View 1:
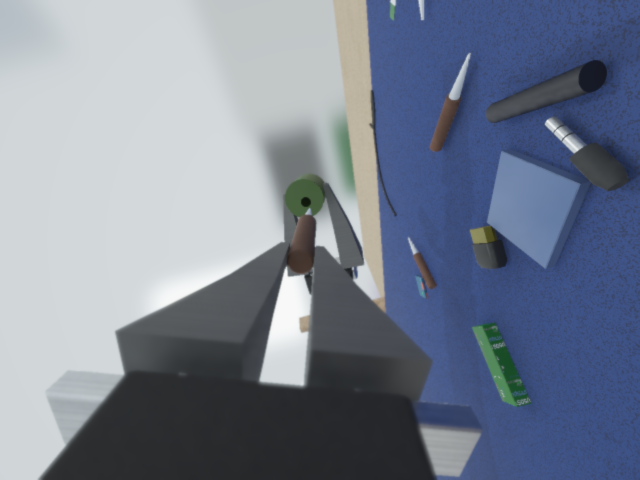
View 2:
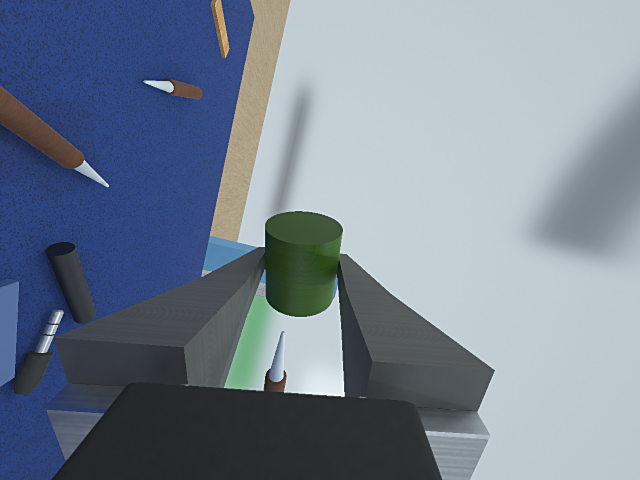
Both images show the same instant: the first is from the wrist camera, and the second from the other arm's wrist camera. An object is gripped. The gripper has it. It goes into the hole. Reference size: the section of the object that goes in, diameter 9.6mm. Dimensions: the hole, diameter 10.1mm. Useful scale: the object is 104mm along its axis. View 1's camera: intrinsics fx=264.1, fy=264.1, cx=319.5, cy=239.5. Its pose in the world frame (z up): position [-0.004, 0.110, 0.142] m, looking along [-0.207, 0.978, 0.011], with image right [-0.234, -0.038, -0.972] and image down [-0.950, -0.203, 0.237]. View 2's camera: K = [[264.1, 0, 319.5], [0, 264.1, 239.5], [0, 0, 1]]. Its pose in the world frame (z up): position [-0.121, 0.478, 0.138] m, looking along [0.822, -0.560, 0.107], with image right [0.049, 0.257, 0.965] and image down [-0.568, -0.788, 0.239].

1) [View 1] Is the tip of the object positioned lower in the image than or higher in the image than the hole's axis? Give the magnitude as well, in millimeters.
0.5 mm lower

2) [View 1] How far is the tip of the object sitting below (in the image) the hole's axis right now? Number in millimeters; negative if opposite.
0.5

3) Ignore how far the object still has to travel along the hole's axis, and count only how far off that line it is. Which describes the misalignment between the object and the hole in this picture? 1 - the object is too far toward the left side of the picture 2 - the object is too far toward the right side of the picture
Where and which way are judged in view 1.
2

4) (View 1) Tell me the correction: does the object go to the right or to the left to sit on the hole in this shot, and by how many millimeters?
To the left, 7.5 millimeters

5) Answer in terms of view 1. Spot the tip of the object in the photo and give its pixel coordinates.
(309, 209)

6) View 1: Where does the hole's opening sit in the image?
(305, 202)

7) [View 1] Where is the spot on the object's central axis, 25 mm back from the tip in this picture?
(308, 217)

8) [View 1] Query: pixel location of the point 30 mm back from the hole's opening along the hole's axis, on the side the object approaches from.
(300, 209)

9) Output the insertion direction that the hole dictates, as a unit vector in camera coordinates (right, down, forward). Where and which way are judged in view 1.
[0.10, -0.36, 0.93]

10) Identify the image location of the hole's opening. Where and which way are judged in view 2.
(297, 296)

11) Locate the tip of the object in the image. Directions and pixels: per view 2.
(283, 332)

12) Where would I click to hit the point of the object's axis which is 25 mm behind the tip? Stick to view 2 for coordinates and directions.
(278, 361)

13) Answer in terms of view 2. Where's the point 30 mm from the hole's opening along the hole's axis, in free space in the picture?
(295, 334)

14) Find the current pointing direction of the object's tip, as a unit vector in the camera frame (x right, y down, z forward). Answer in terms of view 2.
[0.18, -0.89, -0.43]

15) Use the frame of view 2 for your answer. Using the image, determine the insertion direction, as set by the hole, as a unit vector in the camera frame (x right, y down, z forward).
[0.09, -0.88, -0.47]

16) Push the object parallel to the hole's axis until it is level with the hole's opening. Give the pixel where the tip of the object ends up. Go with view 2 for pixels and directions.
(284, 297)

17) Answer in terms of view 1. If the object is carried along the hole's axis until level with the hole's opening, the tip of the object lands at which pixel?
(313, 202)

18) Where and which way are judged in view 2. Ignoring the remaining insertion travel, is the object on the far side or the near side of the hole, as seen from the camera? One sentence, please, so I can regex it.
It is on the near side.

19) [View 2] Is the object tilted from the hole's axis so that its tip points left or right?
right

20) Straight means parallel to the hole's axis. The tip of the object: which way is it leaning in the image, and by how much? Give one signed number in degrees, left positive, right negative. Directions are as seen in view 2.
-5.2°
